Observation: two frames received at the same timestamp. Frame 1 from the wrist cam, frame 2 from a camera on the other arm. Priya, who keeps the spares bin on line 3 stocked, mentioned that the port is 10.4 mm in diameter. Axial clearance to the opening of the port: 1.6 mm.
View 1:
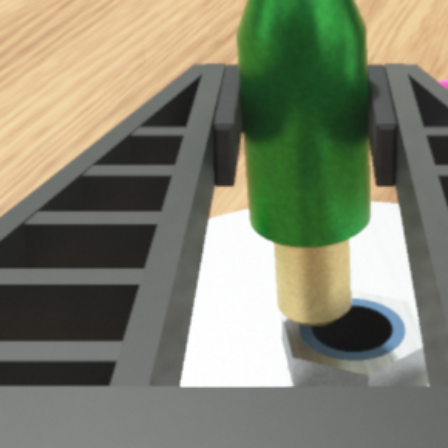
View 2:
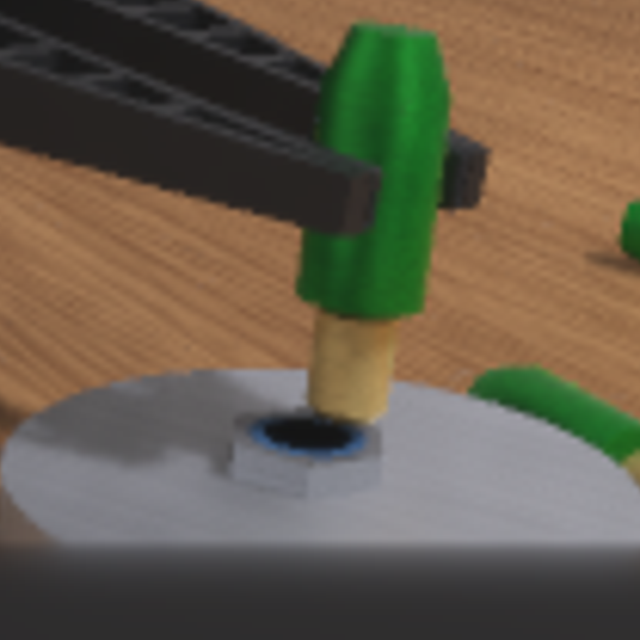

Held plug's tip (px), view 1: [314, 310]
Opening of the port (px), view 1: [352, 328]
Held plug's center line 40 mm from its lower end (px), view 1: [300, 19]
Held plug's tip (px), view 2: [344, 416]
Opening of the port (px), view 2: [308, 435]
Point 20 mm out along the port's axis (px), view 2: [325, 267]
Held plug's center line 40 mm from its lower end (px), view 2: [388, 78]
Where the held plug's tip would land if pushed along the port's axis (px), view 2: [343, 429]
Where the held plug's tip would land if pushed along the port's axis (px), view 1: [314, 321]

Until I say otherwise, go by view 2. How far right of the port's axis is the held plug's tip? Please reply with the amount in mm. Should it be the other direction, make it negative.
4.0

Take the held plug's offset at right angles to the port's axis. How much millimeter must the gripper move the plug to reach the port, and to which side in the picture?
4.0 mm to the left

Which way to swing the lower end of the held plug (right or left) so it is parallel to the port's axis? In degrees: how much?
Right, 1 degree

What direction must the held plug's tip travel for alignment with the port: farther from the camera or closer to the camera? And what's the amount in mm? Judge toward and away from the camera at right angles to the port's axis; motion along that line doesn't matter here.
Closer, 3.0 mm

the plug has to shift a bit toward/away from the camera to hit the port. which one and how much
toward, 3.0 mm

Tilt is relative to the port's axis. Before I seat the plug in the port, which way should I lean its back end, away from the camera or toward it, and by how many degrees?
Toward the camera, by 3 degrees.
